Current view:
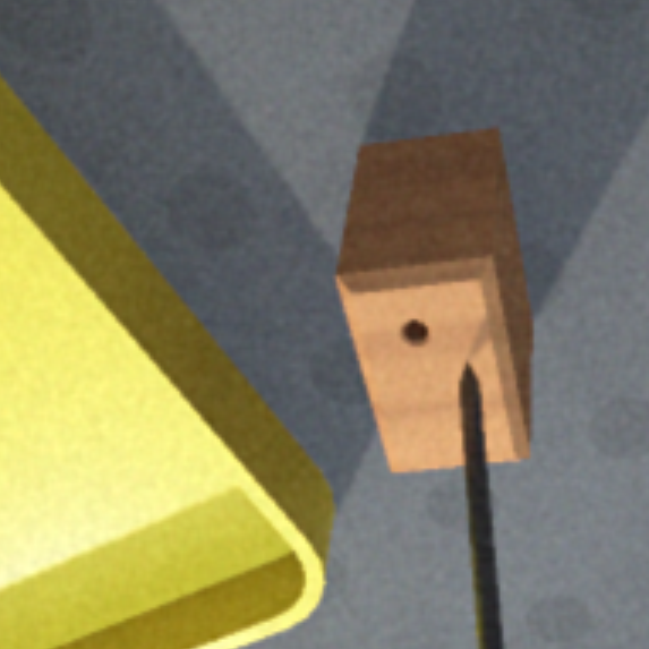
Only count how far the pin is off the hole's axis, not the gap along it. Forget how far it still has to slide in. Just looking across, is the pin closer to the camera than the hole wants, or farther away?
farther away
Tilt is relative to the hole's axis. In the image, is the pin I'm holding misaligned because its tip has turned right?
No
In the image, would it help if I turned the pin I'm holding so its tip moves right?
Yes
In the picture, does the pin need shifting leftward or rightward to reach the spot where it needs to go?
It needs shifting leftward.
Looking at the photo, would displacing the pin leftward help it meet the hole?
Yes
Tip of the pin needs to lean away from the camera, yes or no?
Yes
